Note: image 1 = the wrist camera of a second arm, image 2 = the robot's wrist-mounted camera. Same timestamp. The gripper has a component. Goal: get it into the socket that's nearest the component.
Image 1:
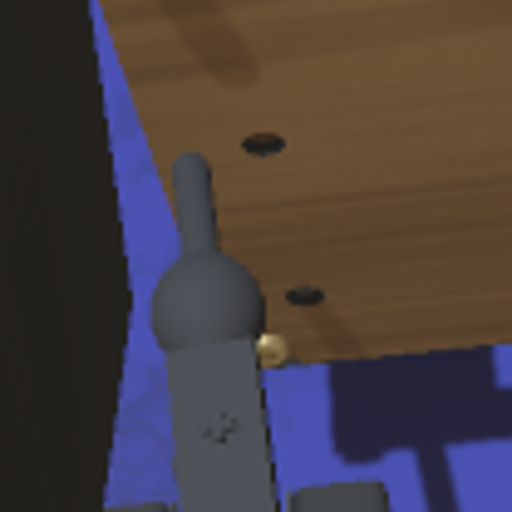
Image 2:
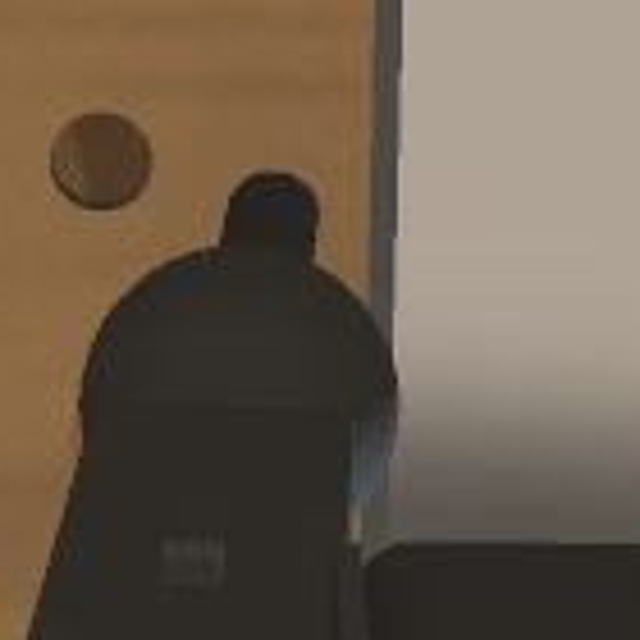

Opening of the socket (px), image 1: (263, 144)
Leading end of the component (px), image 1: (190, 162)
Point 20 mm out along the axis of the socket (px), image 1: (270, 310)
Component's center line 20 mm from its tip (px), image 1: (207, 312)
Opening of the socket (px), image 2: (101, 161)
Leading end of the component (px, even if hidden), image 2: (274, 206)
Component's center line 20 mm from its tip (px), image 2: (239, 403)
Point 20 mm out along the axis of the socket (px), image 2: (81, 273)
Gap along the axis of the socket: 2.3 mm
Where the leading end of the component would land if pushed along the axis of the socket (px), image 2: (272, 195)
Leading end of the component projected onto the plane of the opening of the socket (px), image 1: (189, 144)

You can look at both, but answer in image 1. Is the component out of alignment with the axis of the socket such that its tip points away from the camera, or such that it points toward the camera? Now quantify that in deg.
9° away

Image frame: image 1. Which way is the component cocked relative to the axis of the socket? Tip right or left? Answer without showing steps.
Left
